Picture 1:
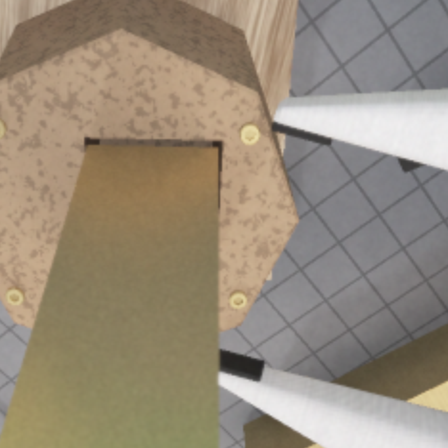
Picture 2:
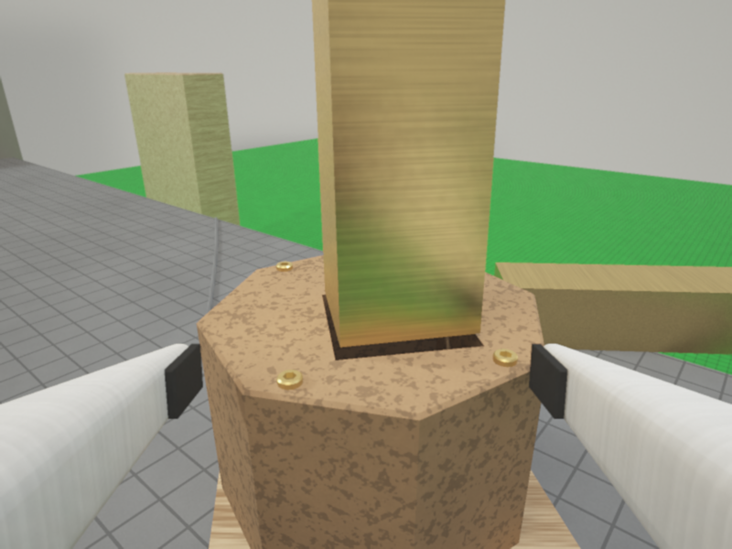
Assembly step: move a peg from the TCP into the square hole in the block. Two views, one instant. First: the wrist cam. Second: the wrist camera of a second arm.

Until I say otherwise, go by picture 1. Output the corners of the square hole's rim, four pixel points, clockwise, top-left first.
(84, 137), (223, 140), (216, 266), (90, 263)
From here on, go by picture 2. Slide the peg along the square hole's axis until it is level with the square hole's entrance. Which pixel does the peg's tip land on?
(394, 317)
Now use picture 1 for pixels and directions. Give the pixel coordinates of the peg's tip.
(153, 208)
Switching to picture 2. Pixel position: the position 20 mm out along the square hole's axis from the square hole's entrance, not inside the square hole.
(396, 248)
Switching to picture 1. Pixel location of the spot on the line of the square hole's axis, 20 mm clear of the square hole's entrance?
(152, 237)
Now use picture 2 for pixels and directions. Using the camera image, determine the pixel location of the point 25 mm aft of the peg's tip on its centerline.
(395, 220)
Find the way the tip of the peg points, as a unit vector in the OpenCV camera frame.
[0.01, 0.94, 0.35]
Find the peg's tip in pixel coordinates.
(395, 310)
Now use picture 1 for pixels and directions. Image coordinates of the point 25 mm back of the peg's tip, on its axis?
(148, 250)
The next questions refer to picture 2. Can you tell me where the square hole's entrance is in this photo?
(394, 317)
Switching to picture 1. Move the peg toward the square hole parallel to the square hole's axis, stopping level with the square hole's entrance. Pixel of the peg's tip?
(154, 204)
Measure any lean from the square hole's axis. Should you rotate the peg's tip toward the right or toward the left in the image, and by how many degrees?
Toward the left, 2°
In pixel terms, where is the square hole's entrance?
(153, 205)
